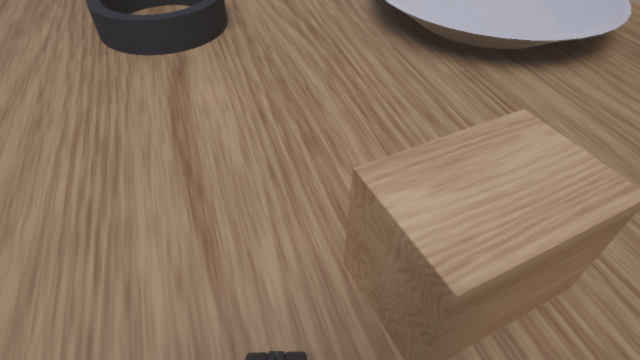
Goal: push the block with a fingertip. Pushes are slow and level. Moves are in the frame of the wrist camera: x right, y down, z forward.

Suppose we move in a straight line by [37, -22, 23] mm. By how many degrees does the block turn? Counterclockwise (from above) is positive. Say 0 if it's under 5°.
-9
